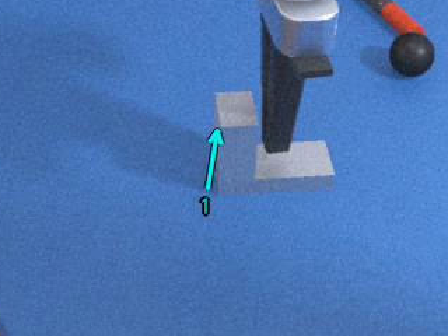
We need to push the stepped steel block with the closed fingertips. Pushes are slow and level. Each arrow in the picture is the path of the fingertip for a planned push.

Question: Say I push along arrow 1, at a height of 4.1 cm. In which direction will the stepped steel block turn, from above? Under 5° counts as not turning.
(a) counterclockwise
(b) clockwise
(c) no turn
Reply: b

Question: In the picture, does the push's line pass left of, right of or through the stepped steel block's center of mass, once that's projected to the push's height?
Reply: Left of it

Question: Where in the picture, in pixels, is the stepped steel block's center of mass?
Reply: (252, 151)

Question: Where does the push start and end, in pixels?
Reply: From (207, 187) to (217, 131)
